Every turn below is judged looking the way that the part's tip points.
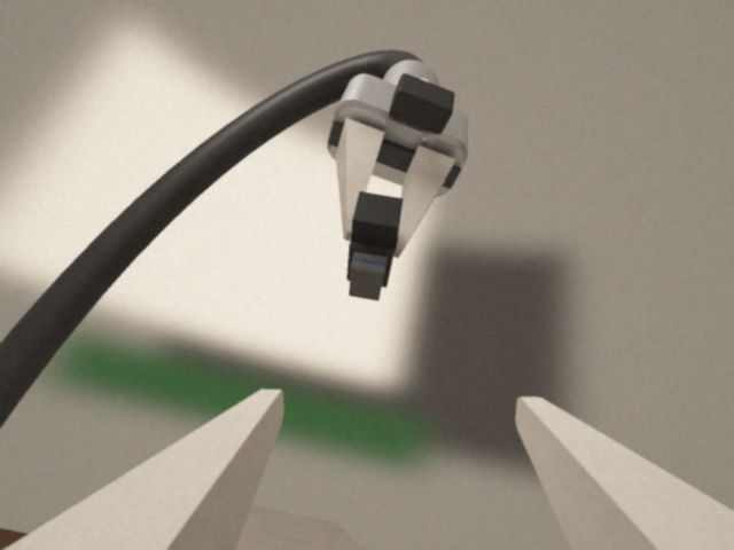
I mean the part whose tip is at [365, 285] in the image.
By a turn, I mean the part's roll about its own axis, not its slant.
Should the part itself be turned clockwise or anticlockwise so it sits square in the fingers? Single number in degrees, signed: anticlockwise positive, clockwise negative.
11.3
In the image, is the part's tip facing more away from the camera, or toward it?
Toward
